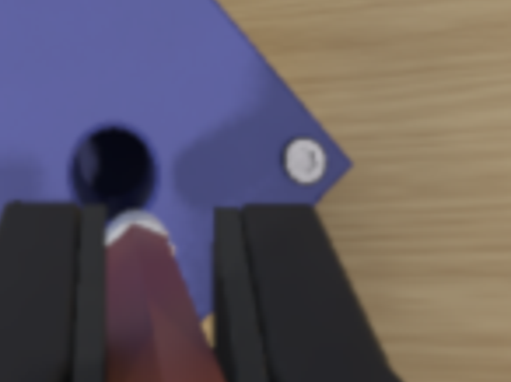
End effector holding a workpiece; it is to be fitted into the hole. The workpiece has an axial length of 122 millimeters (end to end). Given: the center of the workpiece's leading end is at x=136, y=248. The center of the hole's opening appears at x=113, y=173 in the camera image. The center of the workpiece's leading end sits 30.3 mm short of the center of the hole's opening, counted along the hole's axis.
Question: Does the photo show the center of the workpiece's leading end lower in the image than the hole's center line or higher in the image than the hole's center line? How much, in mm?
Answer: Lower, 6.3 mm
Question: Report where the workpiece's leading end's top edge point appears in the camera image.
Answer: x=136, y=219
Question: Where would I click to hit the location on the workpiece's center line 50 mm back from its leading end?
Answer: x=151, y=327
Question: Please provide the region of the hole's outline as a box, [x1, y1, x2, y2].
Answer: [72, 127, 155, 222]
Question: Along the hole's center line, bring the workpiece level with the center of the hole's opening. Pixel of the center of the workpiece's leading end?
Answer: x=132, y=221
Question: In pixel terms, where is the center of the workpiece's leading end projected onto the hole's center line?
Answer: x=114, y=191
